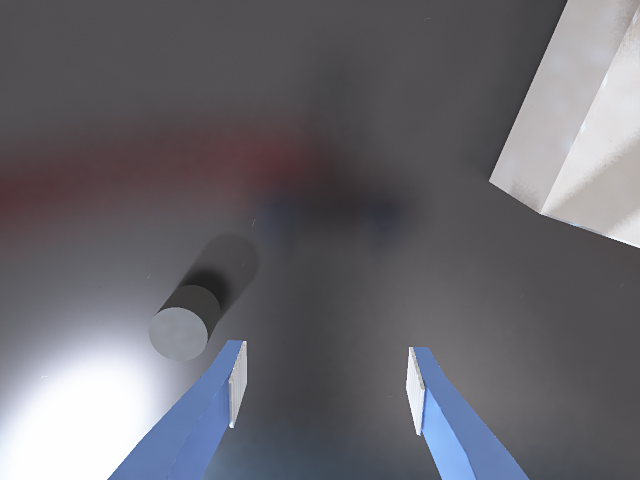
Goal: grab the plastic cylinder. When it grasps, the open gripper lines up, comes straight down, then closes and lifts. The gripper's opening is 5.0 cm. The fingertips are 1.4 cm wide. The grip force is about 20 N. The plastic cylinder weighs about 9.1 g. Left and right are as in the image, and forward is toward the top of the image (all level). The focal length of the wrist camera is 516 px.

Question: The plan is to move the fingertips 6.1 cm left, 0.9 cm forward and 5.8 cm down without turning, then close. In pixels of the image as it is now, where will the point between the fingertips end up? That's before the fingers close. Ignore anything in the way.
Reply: (184, 270)

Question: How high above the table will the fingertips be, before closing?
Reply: 0.5 cm

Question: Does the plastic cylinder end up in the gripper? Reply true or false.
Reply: false

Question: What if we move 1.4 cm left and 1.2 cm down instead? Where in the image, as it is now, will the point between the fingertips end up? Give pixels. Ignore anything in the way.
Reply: (285, 345)

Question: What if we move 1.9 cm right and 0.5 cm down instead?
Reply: (387, 357)
